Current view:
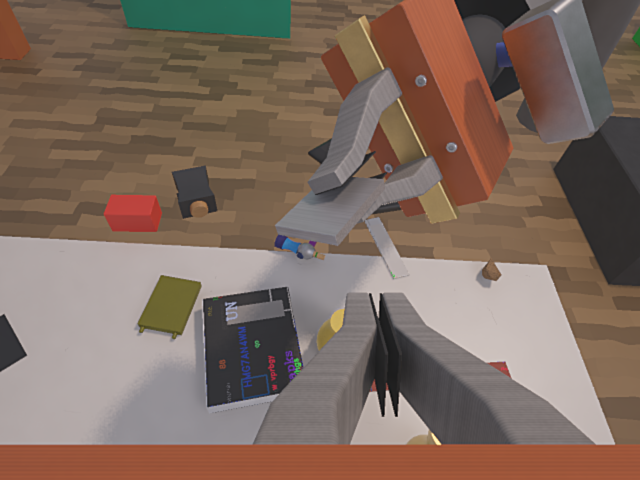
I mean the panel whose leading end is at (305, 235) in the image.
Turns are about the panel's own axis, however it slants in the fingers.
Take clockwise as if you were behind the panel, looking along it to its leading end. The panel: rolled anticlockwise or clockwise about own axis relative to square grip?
anticlockwise
